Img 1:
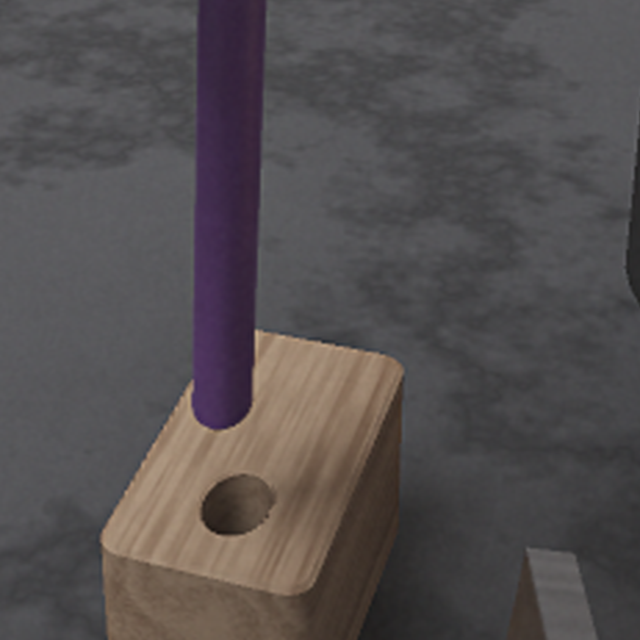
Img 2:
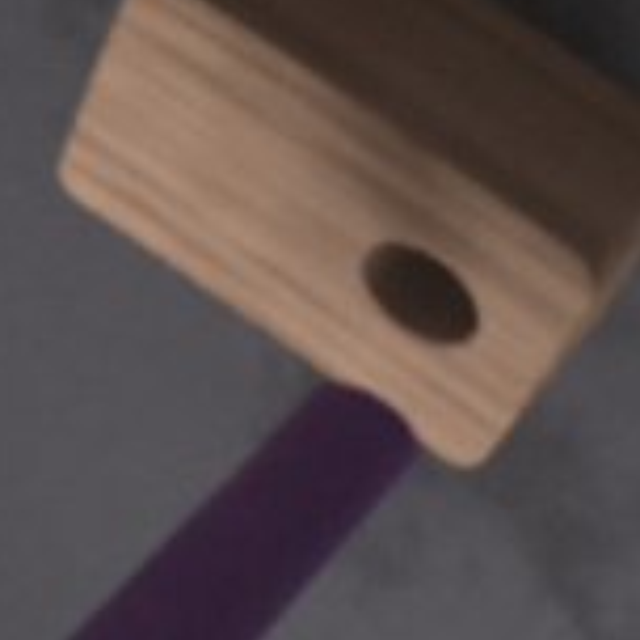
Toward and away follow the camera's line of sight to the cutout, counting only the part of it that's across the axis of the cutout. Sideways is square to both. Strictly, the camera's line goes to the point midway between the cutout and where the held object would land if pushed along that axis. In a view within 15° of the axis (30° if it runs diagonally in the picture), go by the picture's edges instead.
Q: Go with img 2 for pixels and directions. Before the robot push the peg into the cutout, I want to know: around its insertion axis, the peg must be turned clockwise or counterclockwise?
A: Clockwise

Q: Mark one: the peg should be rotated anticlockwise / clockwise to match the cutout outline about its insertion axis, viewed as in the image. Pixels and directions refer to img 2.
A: clockwise

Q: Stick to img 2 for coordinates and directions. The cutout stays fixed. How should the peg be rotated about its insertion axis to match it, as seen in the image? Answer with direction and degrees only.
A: clockwise 8 degrees

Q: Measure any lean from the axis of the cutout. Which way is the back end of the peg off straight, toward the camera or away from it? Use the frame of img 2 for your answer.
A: Toward the camera, by 2°.

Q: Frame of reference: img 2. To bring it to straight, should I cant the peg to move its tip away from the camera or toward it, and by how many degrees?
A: Tip toward the camera, 2°

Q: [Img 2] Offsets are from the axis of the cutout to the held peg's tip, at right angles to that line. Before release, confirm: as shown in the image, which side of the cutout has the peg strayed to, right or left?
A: Right

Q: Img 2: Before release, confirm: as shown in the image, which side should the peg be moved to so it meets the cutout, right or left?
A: Left
